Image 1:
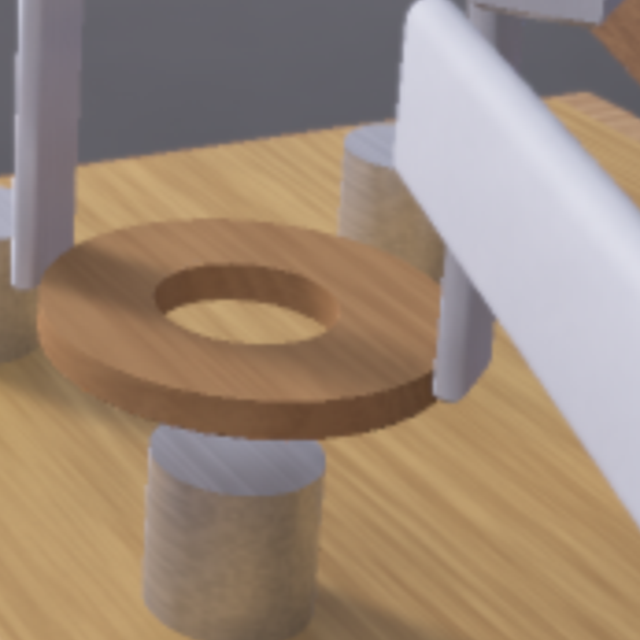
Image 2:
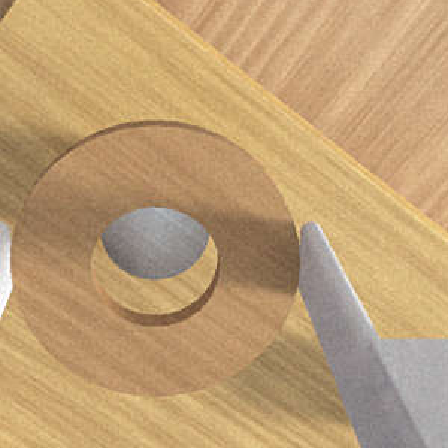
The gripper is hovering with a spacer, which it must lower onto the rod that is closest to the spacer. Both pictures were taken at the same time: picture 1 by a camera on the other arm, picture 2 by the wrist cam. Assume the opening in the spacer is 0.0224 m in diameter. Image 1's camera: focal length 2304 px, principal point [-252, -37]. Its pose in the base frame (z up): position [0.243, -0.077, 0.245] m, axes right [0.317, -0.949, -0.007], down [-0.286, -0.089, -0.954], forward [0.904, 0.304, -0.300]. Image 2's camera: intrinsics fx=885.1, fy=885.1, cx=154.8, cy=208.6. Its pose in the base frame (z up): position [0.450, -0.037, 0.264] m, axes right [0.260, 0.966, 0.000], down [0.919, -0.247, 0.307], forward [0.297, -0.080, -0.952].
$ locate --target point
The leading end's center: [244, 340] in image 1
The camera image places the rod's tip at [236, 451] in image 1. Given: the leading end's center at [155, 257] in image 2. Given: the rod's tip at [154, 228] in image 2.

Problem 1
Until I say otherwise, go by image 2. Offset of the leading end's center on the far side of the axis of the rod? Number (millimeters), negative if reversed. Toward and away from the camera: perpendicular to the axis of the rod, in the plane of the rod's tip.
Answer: 0.2
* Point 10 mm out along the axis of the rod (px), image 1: [241, 379]
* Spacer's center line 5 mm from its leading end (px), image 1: [246, 303]
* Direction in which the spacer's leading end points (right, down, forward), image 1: [0.01, 0.95, 0.30]
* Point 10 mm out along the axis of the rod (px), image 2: [154, 246]
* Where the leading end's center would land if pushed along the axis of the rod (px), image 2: [155, 229]
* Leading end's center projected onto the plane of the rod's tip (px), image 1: [237, 450]
